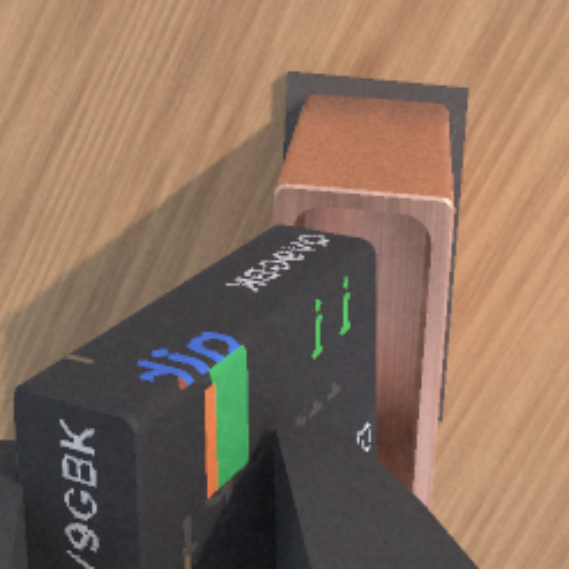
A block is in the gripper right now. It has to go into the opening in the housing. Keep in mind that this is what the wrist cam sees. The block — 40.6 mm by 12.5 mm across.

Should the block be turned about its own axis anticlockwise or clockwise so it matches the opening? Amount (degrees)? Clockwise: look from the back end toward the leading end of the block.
4° clockwise

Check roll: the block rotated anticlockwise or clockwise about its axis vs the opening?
anticlockwise

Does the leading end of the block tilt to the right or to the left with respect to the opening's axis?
right

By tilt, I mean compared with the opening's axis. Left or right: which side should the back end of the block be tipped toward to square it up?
Right

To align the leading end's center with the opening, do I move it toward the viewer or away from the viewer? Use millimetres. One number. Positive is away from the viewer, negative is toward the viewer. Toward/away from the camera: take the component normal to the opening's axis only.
8.8

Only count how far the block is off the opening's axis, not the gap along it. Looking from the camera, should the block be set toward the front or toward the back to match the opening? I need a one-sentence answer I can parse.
It should be set toward the back.

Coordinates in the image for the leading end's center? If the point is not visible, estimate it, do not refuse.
(324, 409)

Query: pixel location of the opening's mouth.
(351, 378)

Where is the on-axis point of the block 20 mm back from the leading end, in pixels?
(232, 494)

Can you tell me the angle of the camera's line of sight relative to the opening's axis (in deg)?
27

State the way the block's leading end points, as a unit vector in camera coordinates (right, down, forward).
[0.54, -0.17, 0.82]

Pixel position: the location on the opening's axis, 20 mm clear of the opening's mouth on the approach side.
(342, 459)

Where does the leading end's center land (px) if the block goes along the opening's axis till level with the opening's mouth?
(338, 311)
